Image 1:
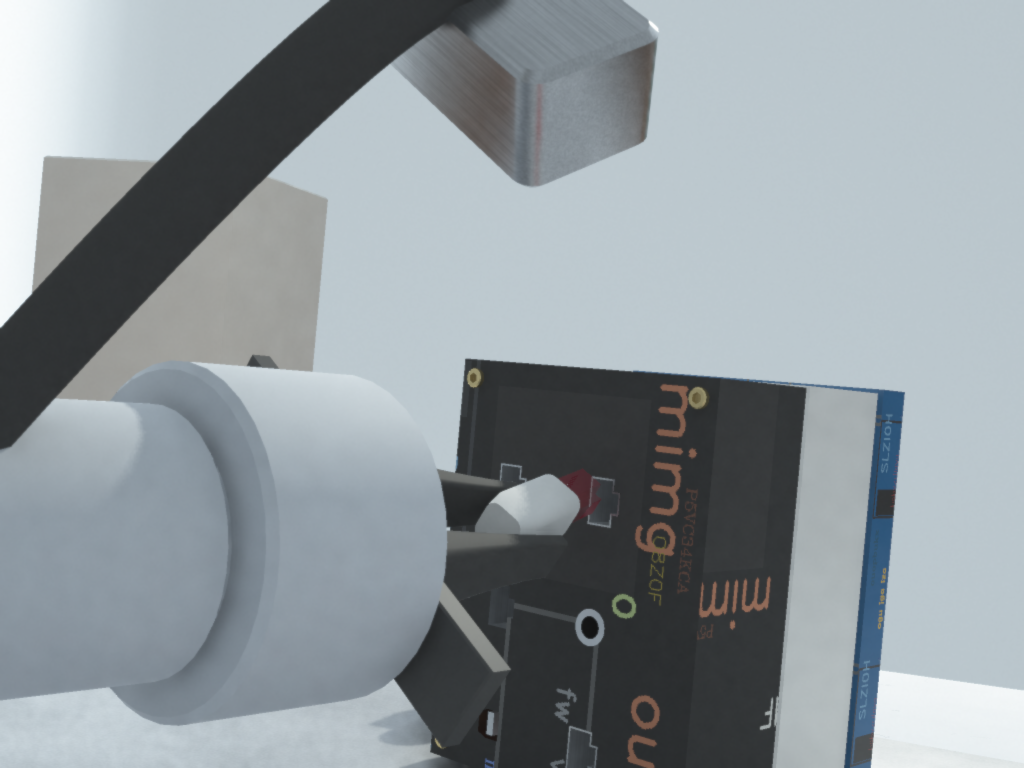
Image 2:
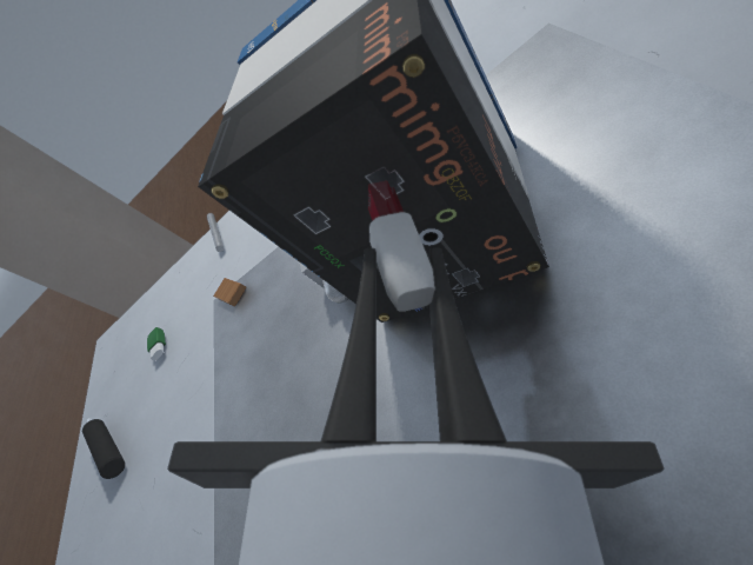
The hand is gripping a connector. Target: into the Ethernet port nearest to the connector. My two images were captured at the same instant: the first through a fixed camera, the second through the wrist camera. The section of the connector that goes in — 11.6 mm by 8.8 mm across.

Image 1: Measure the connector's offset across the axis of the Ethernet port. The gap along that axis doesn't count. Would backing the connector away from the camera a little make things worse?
Yes
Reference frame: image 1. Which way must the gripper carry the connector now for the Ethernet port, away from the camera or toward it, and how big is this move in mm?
Toward the camera, 1.2 mm.
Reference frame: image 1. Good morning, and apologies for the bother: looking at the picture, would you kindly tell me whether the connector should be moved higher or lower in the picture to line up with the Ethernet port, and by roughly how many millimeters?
Lower, by 2.4 mm
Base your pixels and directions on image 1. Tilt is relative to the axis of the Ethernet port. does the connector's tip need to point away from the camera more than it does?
no
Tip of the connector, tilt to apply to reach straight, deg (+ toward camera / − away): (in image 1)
9°
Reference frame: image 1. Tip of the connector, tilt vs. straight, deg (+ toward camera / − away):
-9°
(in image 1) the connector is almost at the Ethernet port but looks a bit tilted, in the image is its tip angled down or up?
its tip is angled up.
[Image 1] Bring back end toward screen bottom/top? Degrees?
Toward screen top, 12°
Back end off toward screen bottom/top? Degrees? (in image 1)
Toward screen bottom, 12°
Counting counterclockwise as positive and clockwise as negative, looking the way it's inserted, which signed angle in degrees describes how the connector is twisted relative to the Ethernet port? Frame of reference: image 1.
-34°
